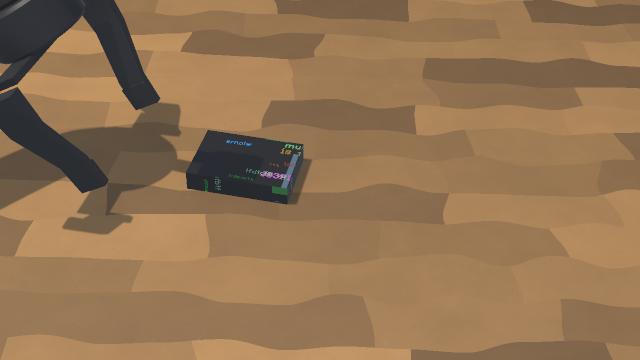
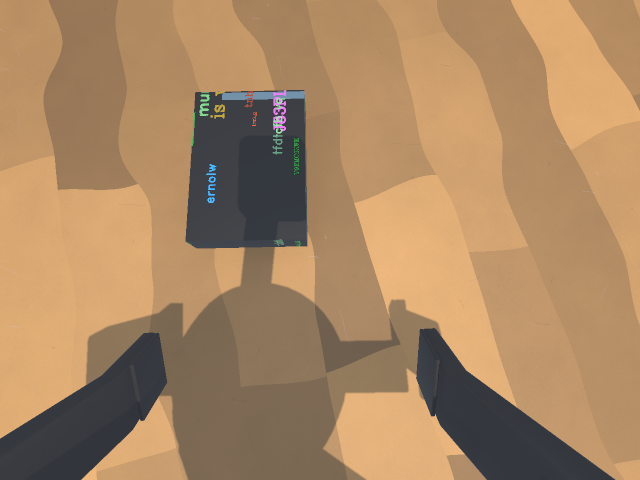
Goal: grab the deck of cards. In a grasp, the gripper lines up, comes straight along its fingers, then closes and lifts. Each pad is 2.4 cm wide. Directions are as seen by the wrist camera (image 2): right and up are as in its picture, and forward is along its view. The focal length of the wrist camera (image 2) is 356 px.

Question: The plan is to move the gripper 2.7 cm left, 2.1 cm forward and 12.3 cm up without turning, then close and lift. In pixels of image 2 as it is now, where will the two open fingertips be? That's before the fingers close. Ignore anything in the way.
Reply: (127, 82) and (349, 78)

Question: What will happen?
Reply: The fingers miss it, and close on air.

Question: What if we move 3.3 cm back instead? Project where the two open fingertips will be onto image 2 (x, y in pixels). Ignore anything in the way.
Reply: (118, 392) and (446, 387)

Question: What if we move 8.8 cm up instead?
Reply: (163, 145) and (417, 140)

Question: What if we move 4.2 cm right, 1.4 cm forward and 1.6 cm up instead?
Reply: (269, 313) and (501, 309)

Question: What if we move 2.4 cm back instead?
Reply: (132, 381) and (436, 376)

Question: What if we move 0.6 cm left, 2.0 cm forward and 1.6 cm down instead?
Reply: (168, 377) and (392, 373)
